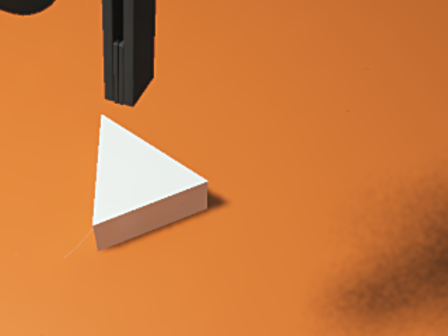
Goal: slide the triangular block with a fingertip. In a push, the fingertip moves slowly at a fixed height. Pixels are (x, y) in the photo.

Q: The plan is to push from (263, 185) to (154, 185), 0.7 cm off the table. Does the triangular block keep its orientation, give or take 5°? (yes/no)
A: no
